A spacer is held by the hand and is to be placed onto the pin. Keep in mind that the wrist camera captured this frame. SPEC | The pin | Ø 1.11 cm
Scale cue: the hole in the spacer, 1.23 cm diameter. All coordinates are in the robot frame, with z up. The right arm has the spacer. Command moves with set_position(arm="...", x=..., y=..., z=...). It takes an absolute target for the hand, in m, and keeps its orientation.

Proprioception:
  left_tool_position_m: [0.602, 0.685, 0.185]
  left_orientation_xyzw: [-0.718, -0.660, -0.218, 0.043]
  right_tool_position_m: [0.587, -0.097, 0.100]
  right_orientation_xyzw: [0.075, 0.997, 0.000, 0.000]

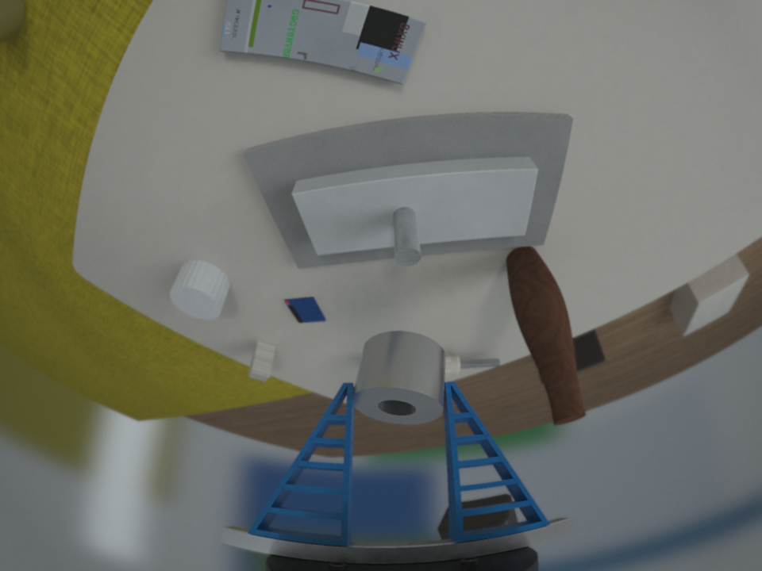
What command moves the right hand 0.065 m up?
set_position(arm="right", x=0.587, y=-0.097, z=0.165)
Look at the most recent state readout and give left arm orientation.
[-0.718, -0.660, -0.218, 0.043]
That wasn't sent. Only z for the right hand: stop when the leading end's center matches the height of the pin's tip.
set_position(arm="right", x=0.587, y=-0.097, z=0.058)
